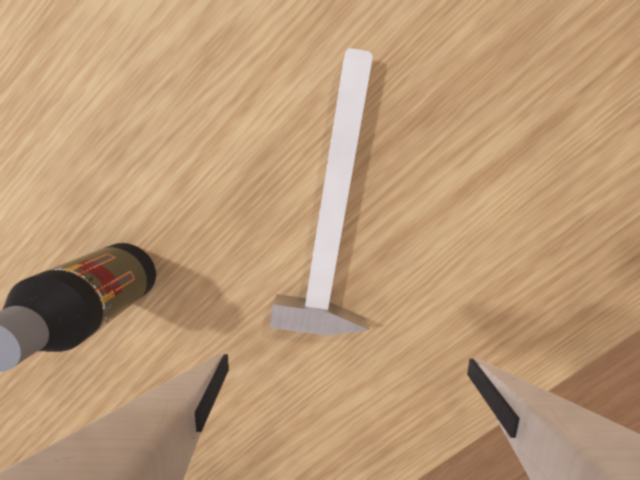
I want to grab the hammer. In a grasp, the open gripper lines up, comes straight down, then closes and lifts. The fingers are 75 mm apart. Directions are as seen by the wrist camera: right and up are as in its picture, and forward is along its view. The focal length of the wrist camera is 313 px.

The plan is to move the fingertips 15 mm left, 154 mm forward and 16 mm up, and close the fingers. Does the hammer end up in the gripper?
Yes.

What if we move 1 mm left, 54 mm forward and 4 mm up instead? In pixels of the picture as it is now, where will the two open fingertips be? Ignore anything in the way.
(259, 309) and (414, 312)

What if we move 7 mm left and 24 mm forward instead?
(228, 337) and (419, 341)

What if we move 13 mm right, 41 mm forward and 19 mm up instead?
(284, 284) and (453, 287)
